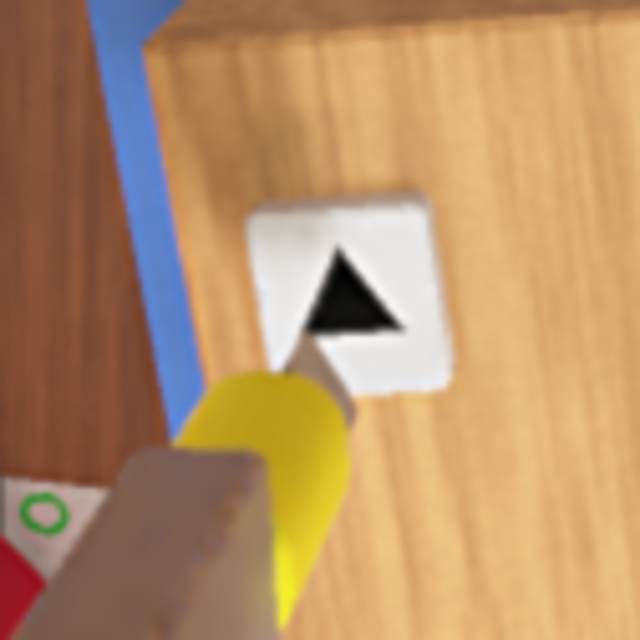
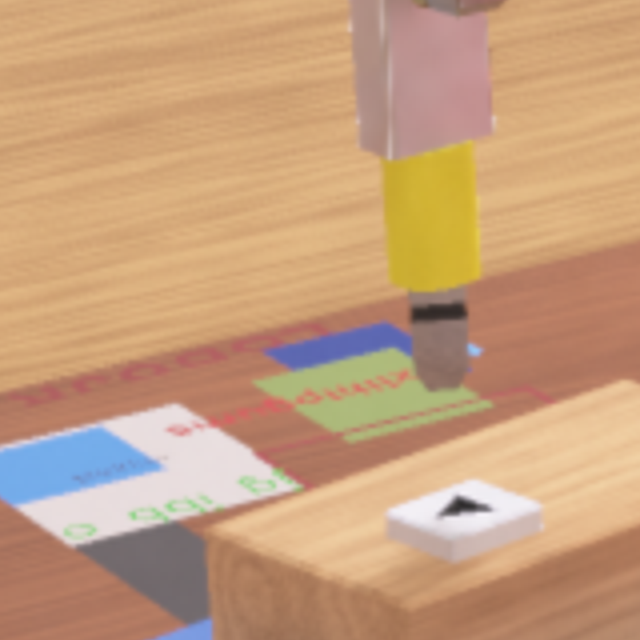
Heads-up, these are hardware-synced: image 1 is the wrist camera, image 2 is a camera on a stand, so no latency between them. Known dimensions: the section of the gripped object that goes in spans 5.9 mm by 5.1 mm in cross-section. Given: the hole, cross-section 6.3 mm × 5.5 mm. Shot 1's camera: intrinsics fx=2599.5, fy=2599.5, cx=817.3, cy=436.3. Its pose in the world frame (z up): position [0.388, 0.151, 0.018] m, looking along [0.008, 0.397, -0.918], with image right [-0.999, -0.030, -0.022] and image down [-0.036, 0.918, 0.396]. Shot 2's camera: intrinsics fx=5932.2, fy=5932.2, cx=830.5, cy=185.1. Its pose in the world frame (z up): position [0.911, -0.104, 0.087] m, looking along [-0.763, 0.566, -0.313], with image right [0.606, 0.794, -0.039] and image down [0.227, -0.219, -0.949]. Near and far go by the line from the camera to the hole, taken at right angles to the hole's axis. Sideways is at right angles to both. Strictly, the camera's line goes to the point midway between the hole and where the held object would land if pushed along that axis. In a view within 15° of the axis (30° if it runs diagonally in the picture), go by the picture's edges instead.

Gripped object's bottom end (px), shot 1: x=316, y=366
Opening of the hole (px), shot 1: x=347, y=305
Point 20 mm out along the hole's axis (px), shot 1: x=281, y=427
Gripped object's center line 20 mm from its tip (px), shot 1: x=240, y=508
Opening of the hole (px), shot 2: x=463, y=507
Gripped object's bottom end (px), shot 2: x=442, y=387
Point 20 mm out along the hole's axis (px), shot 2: x=452, y=328
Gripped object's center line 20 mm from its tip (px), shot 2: x=430, y=205
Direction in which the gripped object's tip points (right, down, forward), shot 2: [0.04, 0.95, 0.31]
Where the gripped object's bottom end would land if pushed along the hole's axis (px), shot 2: x=449, y=508
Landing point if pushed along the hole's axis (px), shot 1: x=358, y=288

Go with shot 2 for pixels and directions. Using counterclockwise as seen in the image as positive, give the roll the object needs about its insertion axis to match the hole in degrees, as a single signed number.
5

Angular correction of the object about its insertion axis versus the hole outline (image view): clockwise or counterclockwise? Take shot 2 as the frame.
counterclockwise

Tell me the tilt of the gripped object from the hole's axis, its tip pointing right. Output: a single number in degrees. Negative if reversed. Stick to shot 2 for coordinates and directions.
0

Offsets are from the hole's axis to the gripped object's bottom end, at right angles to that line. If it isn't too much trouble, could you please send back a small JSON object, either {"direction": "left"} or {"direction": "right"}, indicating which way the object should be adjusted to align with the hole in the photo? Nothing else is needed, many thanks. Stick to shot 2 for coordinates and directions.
{"direction": "right"}

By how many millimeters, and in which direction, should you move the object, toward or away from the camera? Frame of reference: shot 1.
1.4 mm away from the camera
